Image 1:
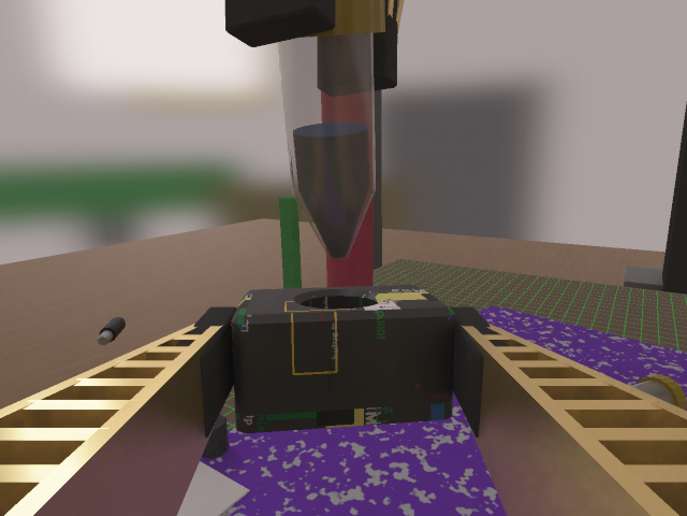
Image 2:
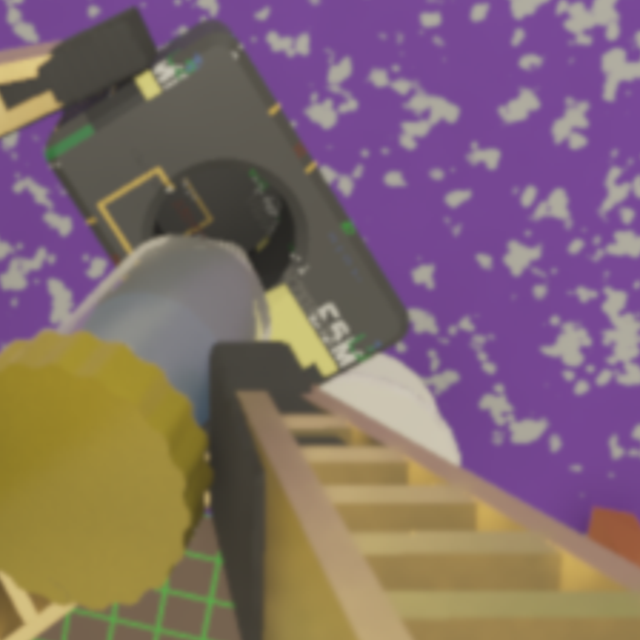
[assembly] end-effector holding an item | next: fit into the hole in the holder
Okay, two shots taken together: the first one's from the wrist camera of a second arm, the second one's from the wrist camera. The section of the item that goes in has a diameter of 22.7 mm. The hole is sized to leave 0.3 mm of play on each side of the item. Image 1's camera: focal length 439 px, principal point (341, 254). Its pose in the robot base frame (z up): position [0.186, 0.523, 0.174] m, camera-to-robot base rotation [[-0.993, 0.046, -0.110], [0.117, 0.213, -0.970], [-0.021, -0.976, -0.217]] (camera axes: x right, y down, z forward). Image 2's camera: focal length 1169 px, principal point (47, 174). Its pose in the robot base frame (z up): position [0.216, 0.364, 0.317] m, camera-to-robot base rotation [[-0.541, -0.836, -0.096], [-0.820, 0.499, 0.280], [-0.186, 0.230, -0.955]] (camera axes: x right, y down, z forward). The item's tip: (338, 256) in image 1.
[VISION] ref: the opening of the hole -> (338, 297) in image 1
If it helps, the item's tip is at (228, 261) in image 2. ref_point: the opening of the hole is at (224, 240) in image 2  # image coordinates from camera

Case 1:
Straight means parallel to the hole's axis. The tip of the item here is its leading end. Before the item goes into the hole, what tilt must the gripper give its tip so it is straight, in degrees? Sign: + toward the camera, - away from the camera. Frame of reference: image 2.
-2°

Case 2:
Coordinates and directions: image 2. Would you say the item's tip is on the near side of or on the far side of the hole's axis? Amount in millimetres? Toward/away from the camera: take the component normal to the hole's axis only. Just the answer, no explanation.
0.0 mm

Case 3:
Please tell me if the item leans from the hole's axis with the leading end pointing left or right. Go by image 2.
Right

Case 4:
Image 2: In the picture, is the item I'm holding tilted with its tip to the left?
No
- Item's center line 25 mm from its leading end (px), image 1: (333, 173)
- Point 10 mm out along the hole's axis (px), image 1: (338, 264)
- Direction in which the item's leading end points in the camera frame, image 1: [0.05, 0.90, 0.44]
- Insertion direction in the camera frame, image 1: [0.01, 0.99, 0.12]
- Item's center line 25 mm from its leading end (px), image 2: (178, 327)
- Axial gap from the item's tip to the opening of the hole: 12.3 mm
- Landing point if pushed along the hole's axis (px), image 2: (224, 240)
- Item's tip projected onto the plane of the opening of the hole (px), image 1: (338, 297)
